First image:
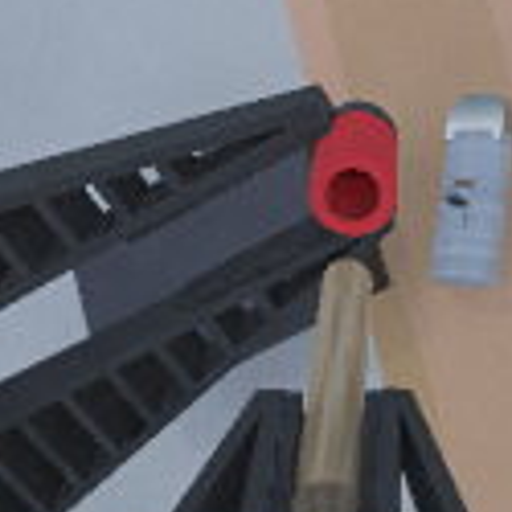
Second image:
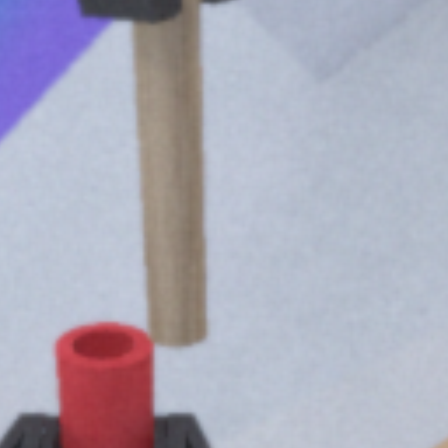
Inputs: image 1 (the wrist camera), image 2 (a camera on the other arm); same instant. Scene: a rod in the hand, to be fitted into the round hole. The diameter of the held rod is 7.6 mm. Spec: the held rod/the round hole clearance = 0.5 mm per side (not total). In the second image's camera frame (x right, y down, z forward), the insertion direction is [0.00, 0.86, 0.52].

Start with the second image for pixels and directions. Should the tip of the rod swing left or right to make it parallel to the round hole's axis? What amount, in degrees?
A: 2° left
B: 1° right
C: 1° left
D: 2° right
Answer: A
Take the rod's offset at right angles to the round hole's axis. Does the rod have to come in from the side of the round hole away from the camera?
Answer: No
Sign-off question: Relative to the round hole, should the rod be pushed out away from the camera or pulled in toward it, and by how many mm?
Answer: Out away from the camera, 7.4 mm
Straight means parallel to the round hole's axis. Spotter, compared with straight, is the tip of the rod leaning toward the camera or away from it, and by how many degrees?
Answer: Toward the camera, 2°
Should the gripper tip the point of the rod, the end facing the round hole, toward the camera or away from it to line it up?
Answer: Away from it
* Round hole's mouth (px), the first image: [352, 195]
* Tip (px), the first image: [347, 282]
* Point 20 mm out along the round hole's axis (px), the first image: [346, 255]
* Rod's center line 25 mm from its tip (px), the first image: [339, 363]
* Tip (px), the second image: [177, 334]
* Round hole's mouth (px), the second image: [104, 344]
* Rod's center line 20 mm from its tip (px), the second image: [172, 179]
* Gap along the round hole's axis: 0.0051 m
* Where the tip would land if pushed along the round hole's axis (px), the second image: [177, 369]
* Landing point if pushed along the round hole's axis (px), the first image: [348, 266]
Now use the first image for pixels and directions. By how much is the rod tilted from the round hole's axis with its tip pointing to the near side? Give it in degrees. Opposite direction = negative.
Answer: -3
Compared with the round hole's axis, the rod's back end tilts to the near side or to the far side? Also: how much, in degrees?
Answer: 3° to the near side
